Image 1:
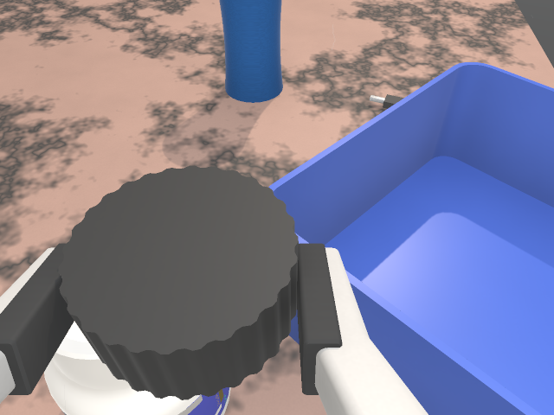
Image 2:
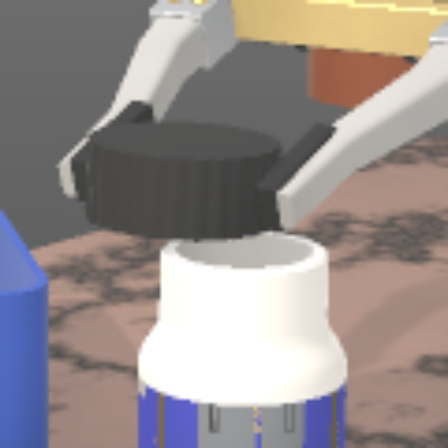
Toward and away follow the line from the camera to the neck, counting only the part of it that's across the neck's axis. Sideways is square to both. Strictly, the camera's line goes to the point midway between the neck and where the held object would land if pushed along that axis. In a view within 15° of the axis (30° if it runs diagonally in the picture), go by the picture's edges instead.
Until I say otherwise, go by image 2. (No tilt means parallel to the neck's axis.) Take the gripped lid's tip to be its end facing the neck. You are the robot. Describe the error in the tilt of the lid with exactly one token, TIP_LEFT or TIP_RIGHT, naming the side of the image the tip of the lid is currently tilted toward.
TIP_LEFT

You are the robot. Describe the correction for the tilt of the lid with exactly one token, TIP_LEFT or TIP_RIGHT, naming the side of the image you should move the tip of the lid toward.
TIP_RIGHT

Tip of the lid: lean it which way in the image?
Right

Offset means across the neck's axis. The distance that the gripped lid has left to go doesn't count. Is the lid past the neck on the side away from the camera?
Yes

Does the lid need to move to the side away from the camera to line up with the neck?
No

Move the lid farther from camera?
No

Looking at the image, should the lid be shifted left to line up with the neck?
No

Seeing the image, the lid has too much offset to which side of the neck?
The left

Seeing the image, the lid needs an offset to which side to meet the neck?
The right
